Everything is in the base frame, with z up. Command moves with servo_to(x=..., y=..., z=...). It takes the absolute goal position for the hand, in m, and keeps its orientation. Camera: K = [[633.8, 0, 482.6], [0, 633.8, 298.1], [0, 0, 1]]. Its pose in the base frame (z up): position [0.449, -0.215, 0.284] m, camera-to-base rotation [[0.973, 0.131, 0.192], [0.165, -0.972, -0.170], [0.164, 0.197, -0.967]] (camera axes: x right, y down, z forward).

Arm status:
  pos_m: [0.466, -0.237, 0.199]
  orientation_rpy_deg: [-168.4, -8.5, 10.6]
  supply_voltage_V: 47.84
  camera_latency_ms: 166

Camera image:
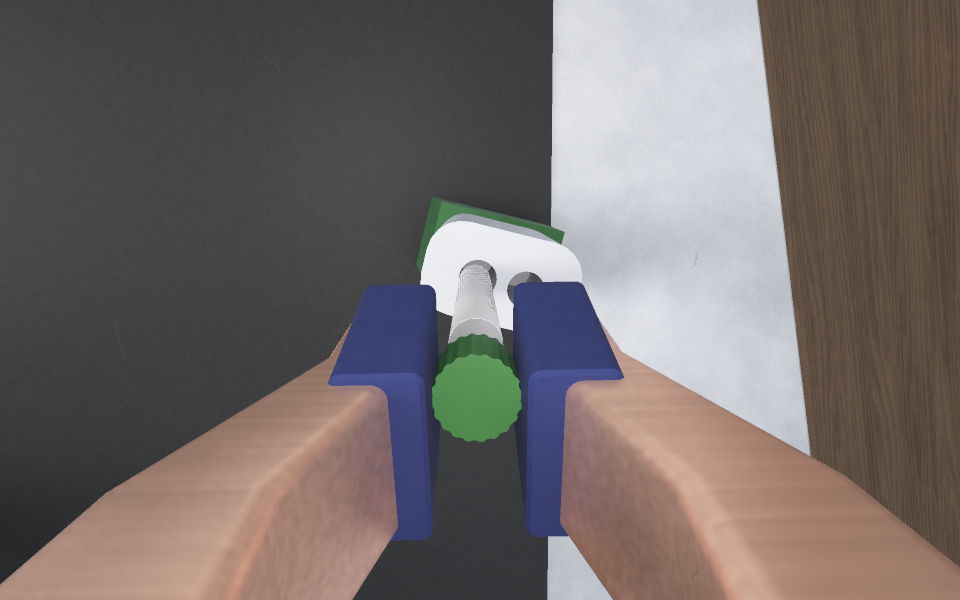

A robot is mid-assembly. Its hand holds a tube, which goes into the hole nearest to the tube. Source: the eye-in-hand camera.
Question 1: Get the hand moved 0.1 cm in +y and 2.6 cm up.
servo_to(x=0.466, y=-0.236, z=0.225)
